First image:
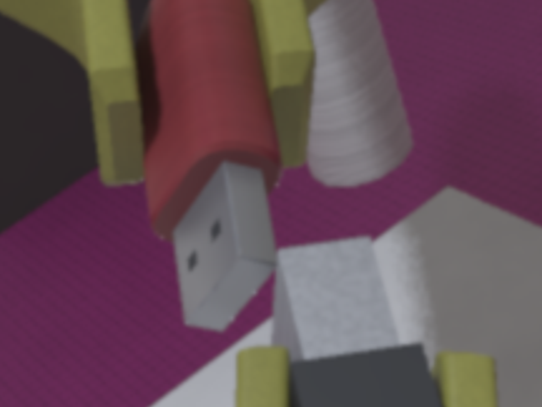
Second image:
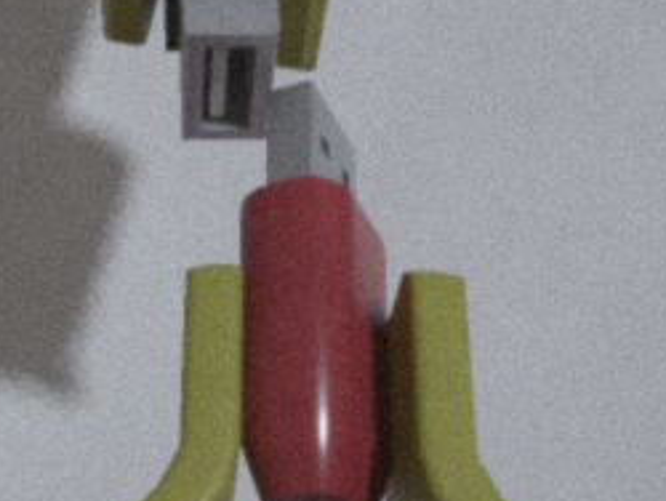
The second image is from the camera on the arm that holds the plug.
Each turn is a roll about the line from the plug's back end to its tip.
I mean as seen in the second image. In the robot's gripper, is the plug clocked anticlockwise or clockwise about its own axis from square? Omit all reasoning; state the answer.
Anticlockwise
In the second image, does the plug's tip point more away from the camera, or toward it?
Away
